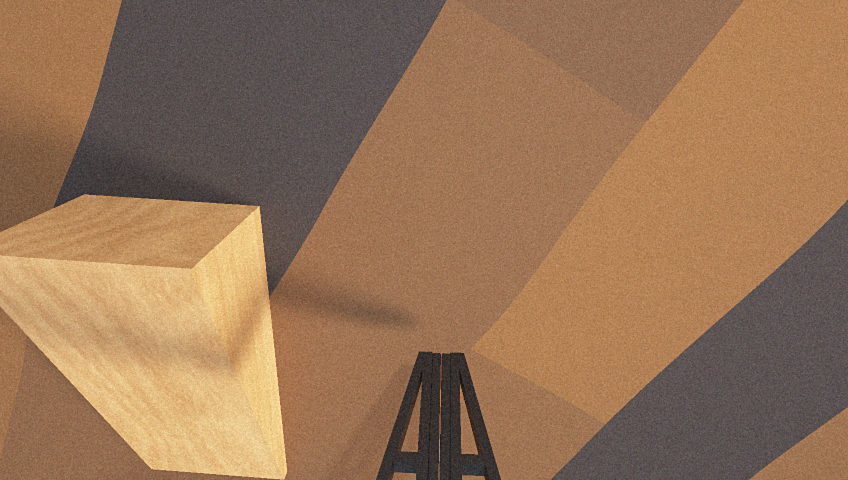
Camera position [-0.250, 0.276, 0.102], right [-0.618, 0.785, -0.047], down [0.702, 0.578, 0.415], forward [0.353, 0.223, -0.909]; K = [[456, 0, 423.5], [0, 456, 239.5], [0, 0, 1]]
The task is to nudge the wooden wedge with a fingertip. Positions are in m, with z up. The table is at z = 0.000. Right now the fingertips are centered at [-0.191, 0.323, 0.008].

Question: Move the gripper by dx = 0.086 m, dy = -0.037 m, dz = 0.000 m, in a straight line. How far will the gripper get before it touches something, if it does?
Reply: About 0.047 m

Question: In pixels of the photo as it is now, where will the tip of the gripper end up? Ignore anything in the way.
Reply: [169, 466]

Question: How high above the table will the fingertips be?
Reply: 0.008 m
